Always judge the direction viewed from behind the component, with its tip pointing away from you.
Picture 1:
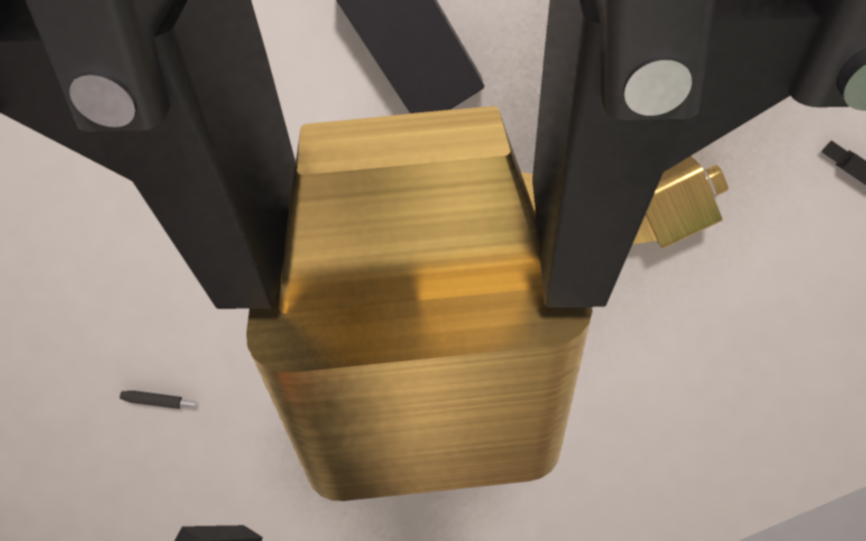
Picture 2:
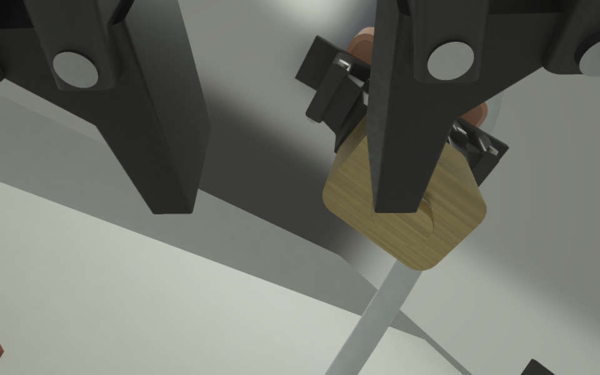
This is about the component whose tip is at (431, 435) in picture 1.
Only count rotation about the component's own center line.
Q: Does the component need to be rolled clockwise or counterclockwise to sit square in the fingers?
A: clockwise

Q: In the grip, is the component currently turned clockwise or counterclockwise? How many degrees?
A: counterclockwise, 7°
